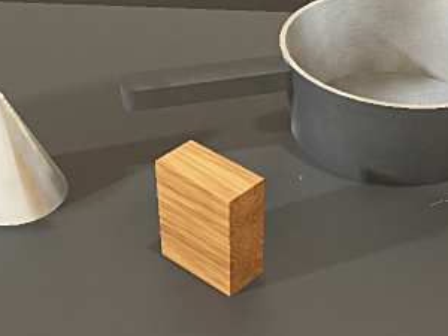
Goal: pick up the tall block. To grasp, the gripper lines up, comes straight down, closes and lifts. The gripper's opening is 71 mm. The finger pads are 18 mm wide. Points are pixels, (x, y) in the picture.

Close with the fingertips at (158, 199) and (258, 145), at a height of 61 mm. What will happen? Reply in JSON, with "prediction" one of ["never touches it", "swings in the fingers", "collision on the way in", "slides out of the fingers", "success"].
{"prediction": "success"}
